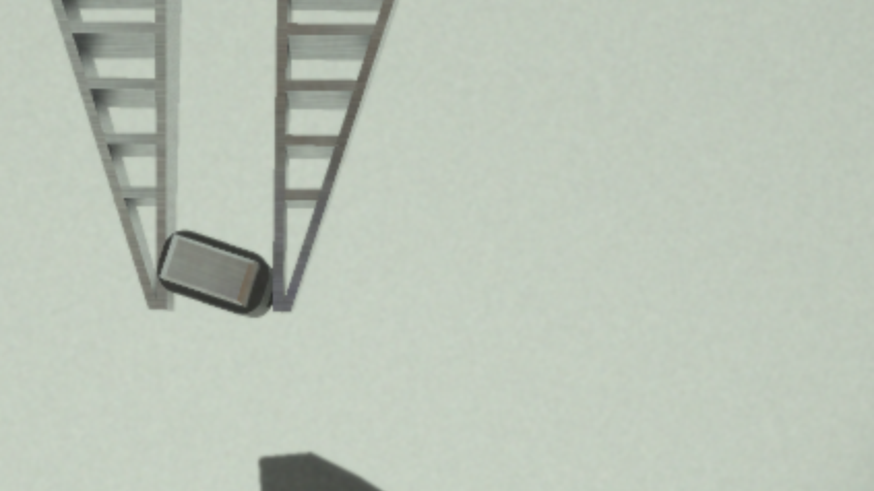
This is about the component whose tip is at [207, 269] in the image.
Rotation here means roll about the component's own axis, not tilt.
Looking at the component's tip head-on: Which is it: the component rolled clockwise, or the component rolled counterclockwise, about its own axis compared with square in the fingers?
Clockwise

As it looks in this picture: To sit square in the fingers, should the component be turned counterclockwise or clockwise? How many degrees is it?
17.7° counterclockwise

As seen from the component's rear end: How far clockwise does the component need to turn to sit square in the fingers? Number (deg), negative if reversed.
+17.7

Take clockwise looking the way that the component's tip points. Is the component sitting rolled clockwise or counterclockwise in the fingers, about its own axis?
Counterclockwise
